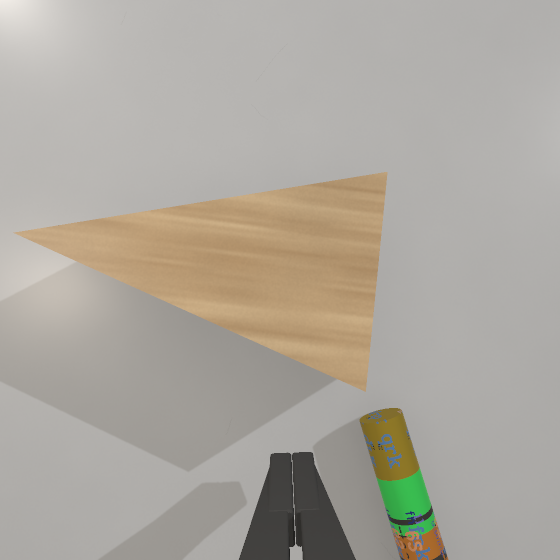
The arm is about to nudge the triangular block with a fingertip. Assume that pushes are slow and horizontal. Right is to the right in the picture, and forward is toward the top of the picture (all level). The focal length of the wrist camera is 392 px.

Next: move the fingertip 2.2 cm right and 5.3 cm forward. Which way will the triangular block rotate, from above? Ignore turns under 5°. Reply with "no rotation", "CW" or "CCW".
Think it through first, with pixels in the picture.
The push goes from [292, 466] to [354, 311].
In the picture, it goes mostly up.
The center of mass is at [258, 272].
The push's line passes right of the center of mass.
Pushing up, right of the center of mass, turns it counterclockwise.
Answer: CCW
